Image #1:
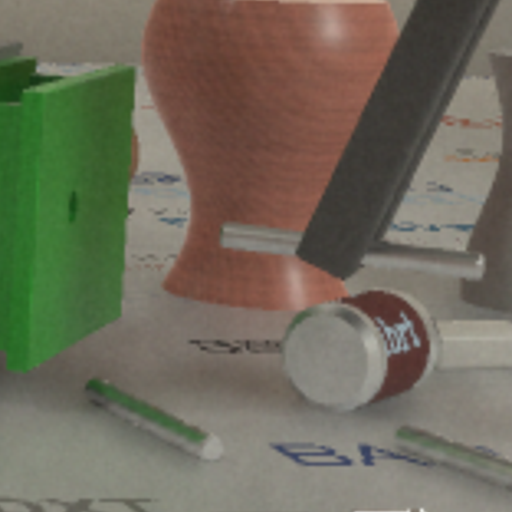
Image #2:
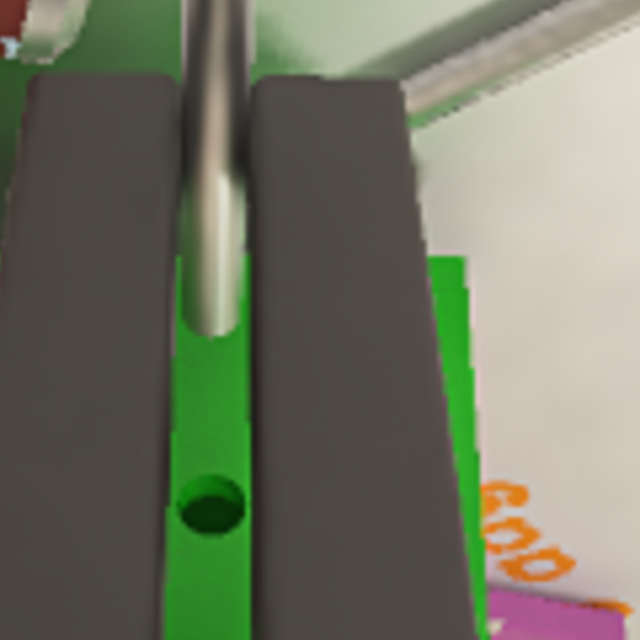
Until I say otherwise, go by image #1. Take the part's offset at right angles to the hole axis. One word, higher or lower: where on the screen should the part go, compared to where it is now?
higher

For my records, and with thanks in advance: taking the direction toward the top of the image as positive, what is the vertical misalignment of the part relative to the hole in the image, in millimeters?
-2.3 mm
